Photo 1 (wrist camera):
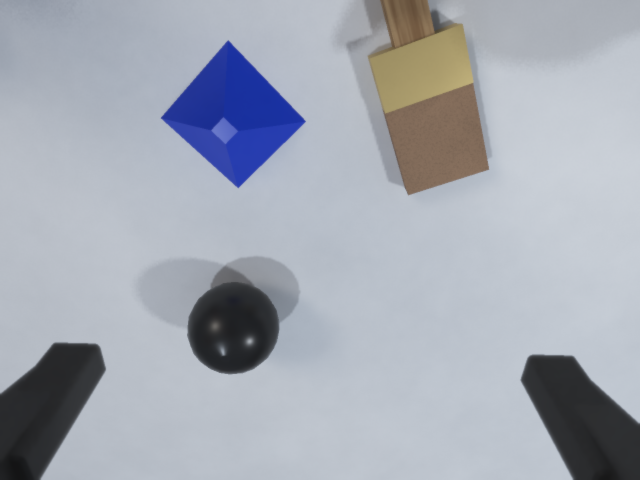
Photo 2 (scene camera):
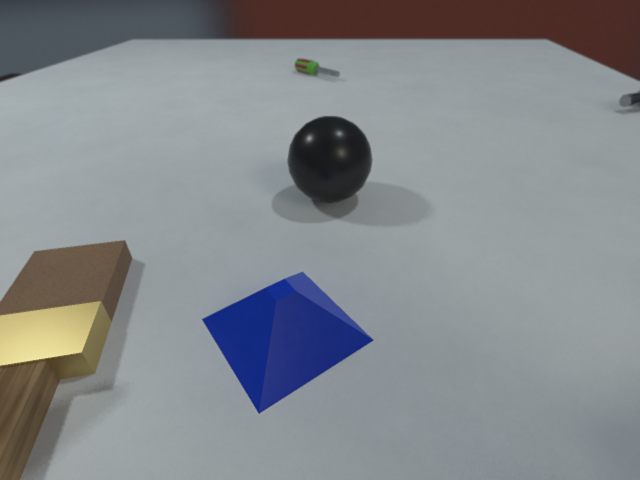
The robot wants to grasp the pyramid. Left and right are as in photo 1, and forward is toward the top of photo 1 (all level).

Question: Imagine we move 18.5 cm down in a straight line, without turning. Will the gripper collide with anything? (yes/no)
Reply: yes
